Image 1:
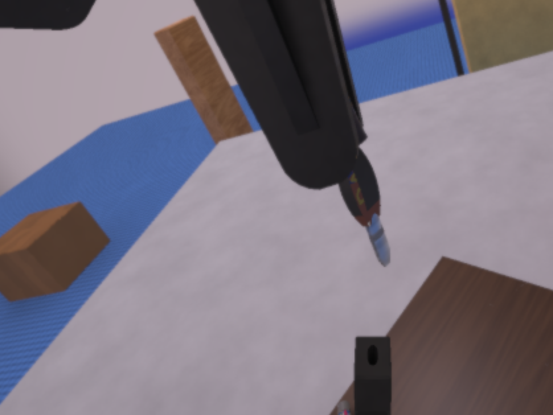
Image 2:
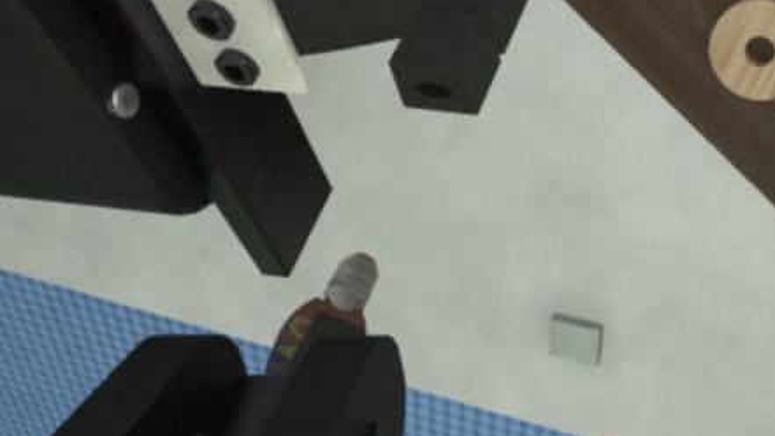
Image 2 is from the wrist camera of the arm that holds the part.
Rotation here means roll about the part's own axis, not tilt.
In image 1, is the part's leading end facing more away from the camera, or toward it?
Away
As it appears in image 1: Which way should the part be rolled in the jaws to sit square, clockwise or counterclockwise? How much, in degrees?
Counterclockwise, 29 deg
